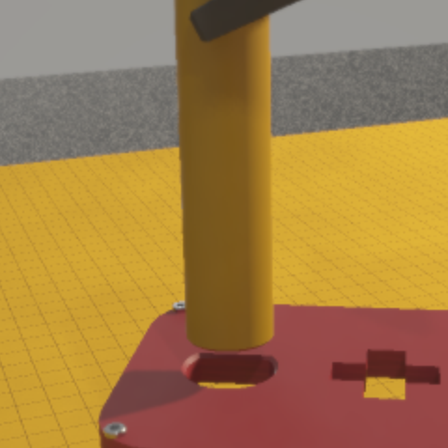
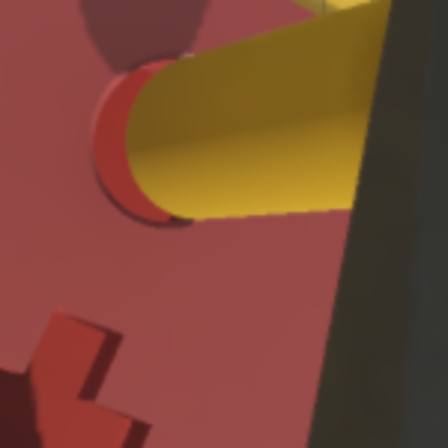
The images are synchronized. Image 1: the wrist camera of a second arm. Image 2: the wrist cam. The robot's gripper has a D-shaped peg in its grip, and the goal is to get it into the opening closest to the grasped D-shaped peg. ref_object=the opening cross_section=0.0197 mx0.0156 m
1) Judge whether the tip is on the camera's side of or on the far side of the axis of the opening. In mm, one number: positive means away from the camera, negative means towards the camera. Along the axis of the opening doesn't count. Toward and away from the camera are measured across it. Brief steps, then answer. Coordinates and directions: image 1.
Image 1: tip at (230, 337), opening at (230, 366)
Image 2: tip at (200, 135), opening at (175, 138)
Let g be the gap along the axis, d the offset away from image 1's camera, and s the offset to the right in image 1
s ≈ 0.2 mm
In image 1 it looks 6.4 mm out along the axis: 0.9 g + 0.43 d = 6.4
In image 2 it looks 2.9 mm out along the axis: 0.35 g + 0.81 d - 0.47 s = 2.9
Solving: g = 6.7 mm, d = 0.8 mm
So: 0.8
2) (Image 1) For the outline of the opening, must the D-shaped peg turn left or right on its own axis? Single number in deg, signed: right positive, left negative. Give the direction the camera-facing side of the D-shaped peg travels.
-4
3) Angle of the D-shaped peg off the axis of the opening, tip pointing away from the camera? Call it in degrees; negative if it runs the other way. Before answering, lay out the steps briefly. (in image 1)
If it were straight, the D-shaped peg would be seen about 66° from end-on
It's seen about 70° from end-on
Its rear end leans 70 - 66 = 4° away from the camera, so its tip points towards the camera
So: -4
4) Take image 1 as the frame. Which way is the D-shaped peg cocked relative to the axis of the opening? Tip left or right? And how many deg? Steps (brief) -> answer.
Tip at (230, 337)
50 mm back along its center line: (224, 110)
If it were straight, that would be at (222, 113)
The difference has a component of 2.2 px right
At about 4.89 px/mm, that's 2.2 / 4.89 = 0.4 mm
Its rear end leans asin(0.4 / 50) = 0° that way
So: 0 degrees
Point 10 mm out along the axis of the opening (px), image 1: (228, 325)
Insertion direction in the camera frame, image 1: [0.01, 0.93, 0.37]
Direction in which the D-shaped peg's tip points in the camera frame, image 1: [0.01, 0.95, 0.31]
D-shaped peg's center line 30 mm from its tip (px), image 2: (323, 112)
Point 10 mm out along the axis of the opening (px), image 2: (204, 129)
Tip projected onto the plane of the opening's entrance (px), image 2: (180, 141)
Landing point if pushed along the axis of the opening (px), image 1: (230, 365)
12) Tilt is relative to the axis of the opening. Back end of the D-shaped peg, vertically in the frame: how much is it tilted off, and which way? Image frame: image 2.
2°, down
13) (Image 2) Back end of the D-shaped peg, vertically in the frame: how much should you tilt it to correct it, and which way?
2°, up
